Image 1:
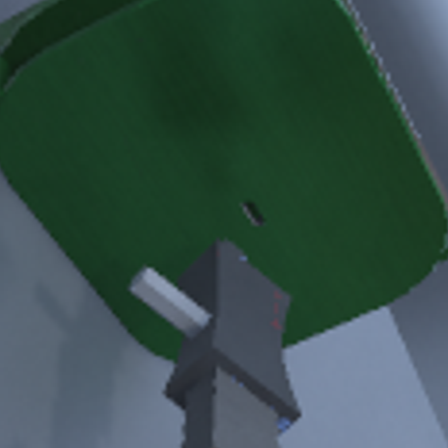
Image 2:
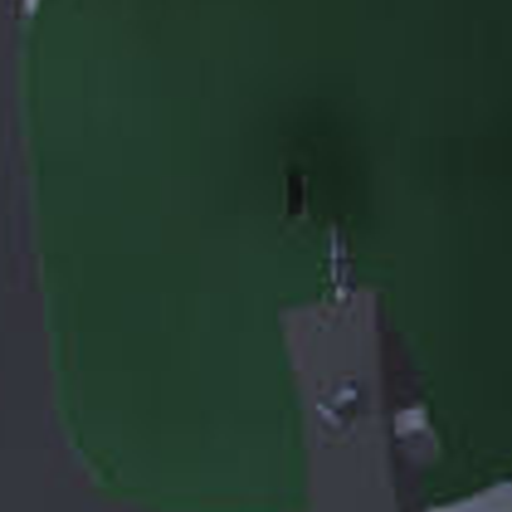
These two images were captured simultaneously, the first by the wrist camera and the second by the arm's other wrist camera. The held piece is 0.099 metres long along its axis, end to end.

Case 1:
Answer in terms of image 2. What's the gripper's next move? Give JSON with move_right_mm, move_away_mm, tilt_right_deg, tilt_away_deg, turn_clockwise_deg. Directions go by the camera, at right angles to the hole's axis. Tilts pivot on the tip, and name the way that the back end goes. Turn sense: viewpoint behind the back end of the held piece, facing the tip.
{"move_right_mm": -4.3, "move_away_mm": -2.0, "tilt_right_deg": 2, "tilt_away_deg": -18, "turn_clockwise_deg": 21}
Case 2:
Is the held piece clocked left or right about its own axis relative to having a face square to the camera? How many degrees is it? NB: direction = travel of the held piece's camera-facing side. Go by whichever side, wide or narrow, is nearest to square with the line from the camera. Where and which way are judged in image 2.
Unclear from this view: somewhere between 21° left and 7° right. I'd look again from closer, or from another side.
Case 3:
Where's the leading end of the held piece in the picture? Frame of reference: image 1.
(234, 247)
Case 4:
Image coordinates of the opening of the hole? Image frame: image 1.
(253, 213)
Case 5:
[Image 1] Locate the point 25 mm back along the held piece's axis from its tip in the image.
(233, 314)
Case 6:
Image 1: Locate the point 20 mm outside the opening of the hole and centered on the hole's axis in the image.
(272, 287)
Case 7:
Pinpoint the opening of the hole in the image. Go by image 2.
(296, 195)
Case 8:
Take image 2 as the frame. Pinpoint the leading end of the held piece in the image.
(340, 236)
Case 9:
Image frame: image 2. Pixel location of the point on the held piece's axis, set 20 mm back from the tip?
(356, 373)
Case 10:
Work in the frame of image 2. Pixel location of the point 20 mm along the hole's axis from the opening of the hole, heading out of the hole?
(306, 275)
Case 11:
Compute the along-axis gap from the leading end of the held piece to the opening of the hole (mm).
8
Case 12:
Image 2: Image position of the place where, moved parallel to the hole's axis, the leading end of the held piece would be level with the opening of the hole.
(335, 205)
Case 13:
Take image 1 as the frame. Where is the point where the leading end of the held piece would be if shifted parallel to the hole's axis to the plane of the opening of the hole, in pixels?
(227, 218)
